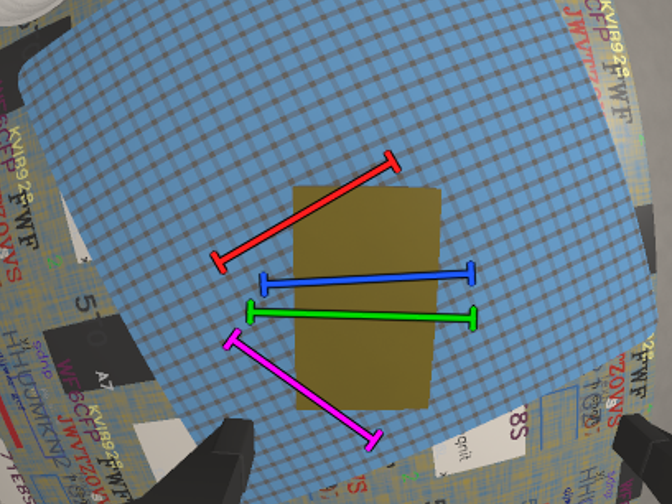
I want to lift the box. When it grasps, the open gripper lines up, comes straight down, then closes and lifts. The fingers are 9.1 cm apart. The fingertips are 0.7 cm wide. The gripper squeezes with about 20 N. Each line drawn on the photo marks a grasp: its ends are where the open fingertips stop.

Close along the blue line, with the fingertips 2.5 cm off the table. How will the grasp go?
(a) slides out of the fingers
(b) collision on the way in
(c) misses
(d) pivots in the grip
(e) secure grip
e
